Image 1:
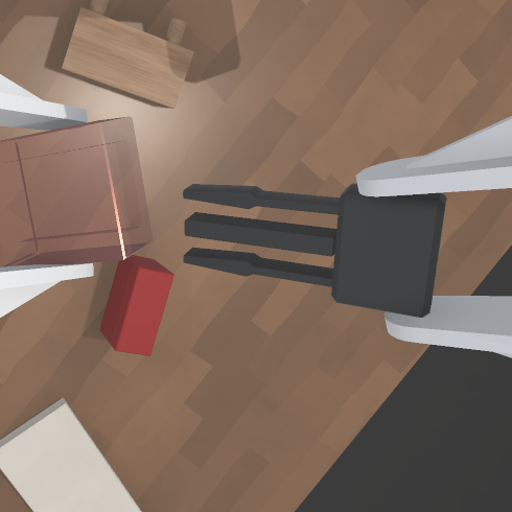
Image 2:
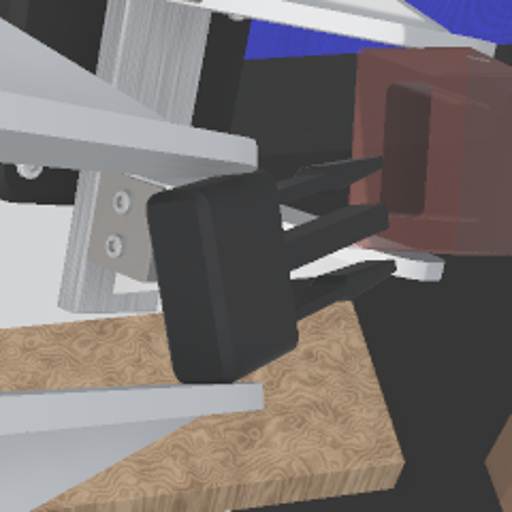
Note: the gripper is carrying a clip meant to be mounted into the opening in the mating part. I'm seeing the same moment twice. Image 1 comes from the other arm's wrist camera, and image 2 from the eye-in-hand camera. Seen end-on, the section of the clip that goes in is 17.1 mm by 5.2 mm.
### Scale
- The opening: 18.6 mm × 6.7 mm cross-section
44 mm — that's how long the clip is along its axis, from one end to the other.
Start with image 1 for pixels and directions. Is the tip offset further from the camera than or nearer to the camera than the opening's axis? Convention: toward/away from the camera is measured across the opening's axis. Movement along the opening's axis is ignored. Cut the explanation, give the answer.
Further
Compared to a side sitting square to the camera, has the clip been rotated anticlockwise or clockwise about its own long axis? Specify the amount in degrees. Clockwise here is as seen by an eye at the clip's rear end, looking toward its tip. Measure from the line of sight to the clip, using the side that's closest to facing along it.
21° anticlockwise
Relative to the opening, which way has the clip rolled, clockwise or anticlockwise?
Anticlockwise
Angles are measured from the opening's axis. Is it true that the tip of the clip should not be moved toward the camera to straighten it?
No
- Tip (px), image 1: [188, 223]
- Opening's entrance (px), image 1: [129, 185]
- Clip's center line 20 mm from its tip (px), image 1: [289, 236]
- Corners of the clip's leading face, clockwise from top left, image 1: [183, 190], [193, 183], [193, 254], [183, 263]
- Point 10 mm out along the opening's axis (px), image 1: [174, 178]
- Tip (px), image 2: [371, 215]
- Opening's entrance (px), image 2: [405, 150]
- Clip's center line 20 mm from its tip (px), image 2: [298, 246]
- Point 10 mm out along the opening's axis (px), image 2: [379, 144]
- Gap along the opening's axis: 11 mm
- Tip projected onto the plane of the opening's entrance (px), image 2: [401, 217]
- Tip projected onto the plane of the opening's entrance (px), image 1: [136, 229]
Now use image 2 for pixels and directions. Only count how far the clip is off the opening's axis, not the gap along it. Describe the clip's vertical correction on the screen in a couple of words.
Move it up
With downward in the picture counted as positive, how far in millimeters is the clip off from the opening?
+9 mm
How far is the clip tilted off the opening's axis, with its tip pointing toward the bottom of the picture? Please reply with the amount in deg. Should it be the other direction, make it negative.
-13
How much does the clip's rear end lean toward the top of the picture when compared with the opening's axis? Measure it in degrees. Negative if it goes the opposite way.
-13
